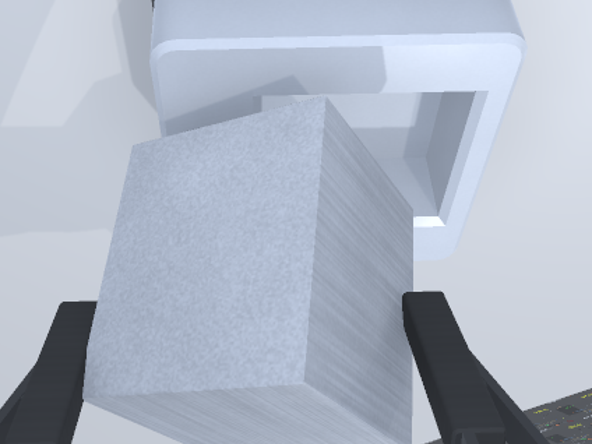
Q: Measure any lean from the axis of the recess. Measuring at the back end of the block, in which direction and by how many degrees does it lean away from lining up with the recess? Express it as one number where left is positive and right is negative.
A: +8°
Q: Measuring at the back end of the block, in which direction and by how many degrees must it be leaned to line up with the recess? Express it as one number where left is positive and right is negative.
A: -8°
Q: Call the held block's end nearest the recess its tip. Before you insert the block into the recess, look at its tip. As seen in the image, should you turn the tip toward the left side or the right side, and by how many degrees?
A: The left side, 8 degrees
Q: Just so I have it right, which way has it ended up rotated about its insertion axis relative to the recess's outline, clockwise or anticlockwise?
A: Anticlockwise
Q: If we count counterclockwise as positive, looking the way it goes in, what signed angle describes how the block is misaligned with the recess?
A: 29°
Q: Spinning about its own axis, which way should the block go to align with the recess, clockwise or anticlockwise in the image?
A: It should go clockwise.
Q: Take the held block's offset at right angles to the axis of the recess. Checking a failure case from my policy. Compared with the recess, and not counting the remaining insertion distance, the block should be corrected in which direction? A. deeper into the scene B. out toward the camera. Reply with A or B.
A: A
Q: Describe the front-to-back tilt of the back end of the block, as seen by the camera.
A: Leaning away from the camera
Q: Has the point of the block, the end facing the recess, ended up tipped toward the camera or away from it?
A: Toward the camera
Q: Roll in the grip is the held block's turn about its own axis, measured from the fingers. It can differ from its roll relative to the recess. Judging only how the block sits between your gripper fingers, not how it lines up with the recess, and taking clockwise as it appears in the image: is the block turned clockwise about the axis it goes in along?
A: No
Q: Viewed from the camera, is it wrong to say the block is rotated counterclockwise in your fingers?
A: No
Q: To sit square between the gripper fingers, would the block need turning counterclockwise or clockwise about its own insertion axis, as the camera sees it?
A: Clockwise
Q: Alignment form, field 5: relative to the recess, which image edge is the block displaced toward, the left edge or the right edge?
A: Left edge
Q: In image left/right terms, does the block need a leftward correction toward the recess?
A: No
